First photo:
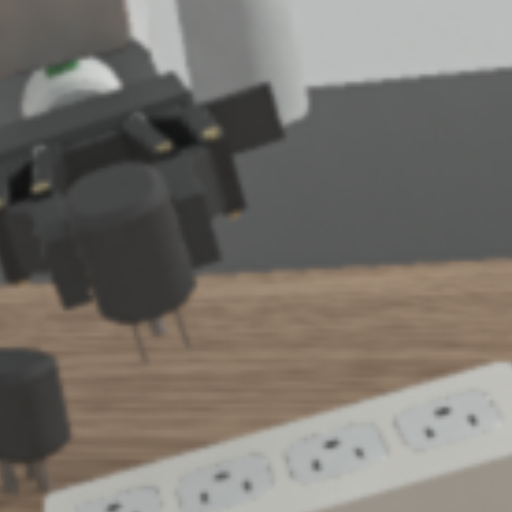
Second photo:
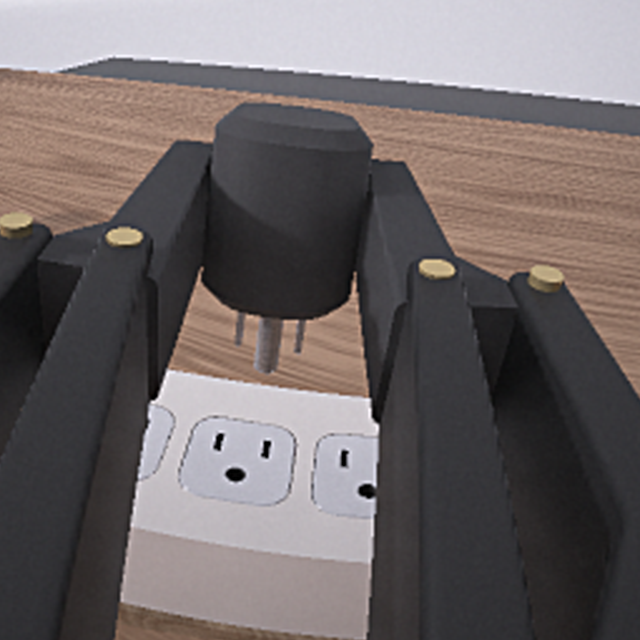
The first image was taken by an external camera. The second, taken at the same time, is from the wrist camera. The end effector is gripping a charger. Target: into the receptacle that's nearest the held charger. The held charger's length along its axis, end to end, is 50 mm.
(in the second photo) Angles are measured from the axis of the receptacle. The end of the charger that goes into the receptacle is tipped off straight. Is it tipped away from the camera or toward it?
toward
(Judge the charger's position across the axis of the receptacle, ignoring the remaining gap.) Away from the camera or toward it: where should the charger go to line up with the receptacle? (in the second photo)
Away from it
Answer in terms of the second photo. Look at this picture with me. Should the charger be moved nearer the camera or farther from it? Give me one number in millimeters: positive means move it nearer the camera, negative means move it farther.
-11 mm
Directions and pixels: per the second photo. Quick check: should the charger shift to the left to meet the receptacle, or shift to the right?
It should shift to the left.
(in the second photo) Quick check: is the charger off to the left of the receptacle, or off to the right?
It's off to the right.
